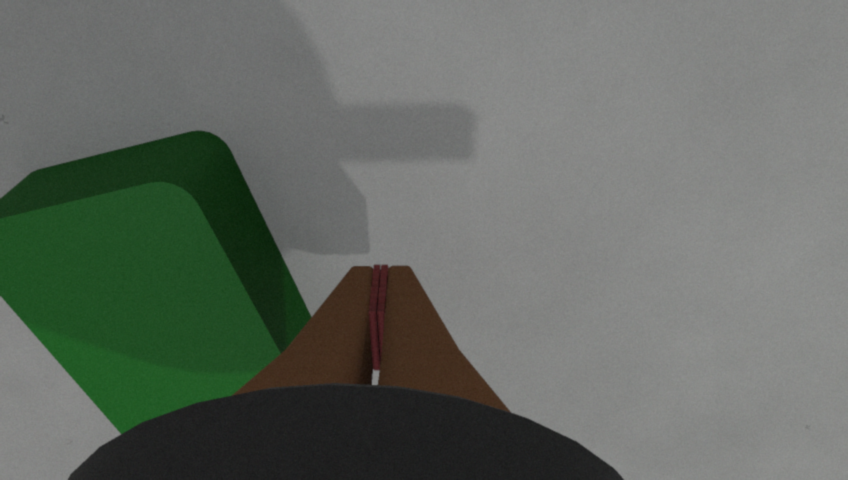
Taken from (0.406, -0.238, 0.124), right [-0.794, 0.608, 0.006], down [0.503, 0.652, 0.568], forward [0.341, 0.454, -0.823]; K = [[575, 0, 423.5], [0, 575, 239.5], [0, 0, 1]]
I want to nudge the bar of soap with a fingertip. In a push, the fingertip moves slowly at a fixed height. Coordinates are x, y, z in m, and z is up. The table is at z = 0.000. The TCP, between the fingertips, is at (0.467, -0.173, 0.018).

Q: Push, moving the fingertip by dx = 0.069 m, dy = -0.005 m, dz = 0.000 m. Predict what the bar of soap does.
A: It slides, and turns clockwise by about 45° (seen from above).

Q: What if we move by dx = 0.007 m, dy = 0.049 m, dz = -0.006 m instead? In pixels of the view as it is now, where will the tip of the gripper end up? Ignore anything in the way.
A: (474, 394)

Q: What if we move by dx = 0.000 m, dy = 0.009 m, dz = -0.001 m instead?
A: (406, 312)

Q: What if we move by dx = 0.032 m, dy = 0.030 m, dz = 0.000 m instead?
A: (364, 410)

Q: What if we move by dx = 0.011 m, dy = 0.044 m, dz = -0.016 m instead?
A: (449, 365)
